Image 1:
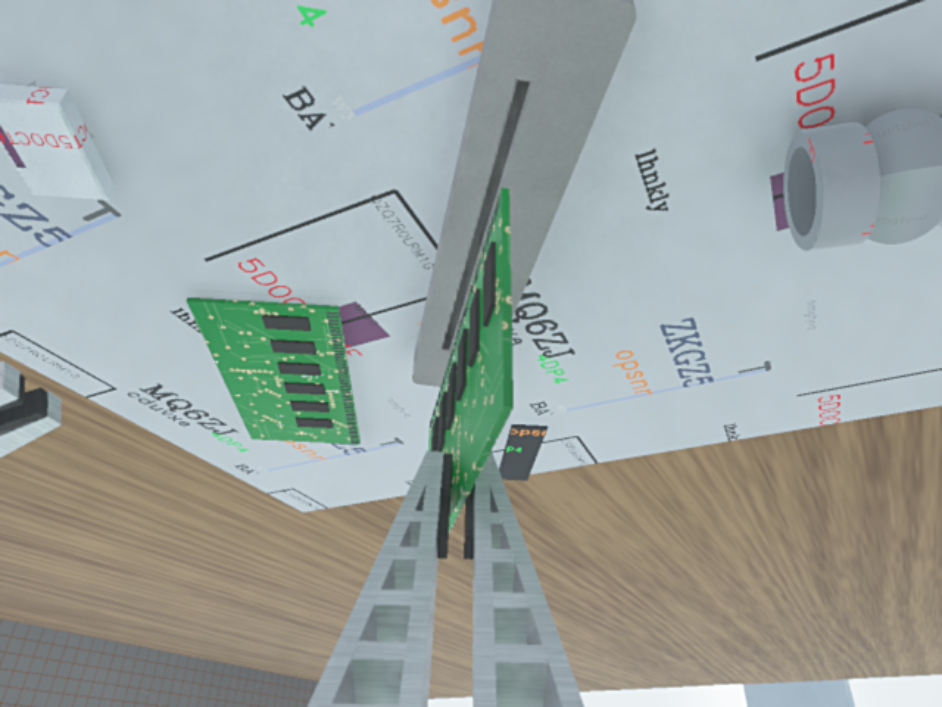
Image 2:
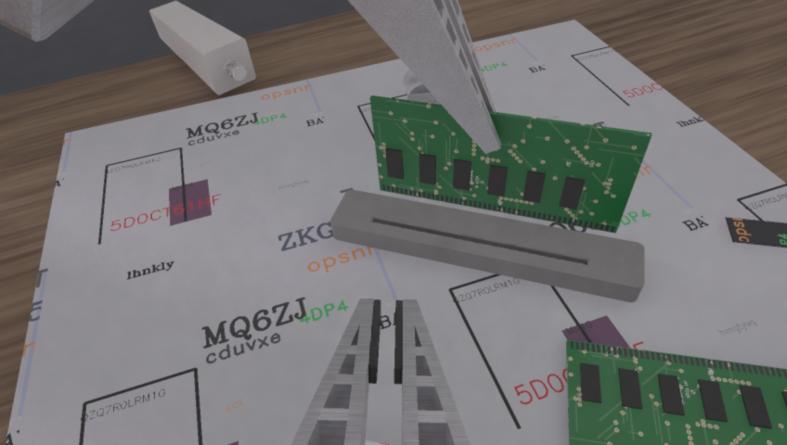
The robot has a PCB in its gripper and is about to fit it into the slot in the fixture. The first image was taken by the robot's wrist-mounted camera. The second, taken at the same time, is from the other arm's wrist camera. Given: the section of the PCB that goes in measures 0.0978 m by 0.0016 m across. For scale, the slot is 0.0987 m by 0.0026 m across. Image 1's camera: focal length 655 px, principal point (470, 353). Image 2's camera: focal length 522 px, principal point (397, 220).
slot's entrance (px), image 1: (475, 248)
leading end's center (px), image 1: (459, 333)
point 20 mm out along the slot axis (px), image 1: (474, 308)
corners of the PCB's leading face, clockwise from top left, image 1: (498, 196), (506, 197), (435, 419), (430, 418)
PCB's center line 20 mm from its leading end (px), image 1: (457, 403)
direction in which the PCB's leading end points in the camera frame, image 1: [0.02, -0.83, 0.56]
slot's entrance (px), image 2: (474, 239)
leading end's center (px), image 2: (491, 209)
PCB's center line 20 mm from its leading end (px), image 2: (495, 173)
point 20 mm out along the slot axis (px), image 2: (476, 208)
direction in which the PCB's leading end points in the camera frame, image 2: [0.06, 0.69, 0.72]
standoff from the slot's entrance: 23.1 mm
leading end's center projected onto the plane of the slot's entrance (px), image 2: (487, 245)
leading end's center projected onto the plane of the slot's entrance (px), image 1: (462, 263)

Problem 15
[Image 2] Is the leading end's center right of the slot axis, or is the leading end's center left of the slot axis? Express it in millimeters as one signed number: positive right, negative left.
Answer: 6.3

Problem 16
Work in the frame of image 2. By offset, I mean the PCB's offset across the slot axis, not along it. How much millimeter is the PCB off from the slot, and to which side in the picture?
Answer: 6.3 mm to the right

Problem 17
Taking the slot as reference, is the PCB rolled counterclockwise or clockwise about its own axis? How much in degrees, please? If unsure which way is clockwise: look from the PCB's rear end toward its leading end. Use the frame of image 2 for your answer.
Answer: 0°

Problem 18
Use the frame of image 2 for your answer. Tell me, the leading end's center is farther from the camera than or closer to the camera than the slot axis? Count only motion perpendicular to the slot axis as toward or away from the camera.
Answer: closer

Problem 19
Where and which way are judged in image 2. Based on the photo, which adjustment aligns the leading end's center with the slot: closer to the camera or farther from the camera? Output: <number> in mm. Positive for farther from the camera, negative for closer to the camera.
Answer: 3.2

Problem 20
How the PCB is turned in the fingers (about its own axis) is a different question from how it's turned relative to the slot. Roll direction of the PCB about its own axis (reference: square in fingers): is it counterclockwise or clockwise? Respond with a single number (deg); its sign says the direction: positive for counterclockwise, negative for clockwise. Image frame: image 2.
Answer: -10

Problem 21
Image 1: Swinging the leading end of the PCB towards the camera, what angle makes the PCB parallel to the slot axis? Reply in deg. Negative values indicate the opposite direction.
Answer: 0
